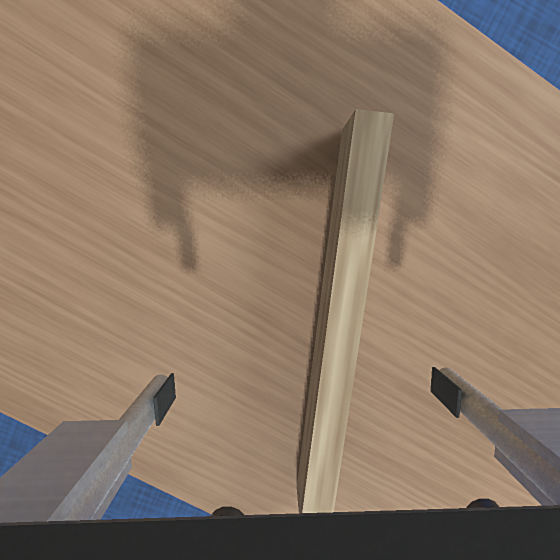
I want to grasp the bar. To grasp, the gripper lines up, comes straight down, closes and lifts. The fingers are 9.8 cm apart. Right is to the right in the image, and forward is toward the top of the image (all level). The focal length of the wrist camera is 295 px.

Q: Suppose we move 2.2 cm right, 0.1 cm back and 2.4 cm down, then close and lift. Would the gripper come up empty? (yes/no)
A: yes
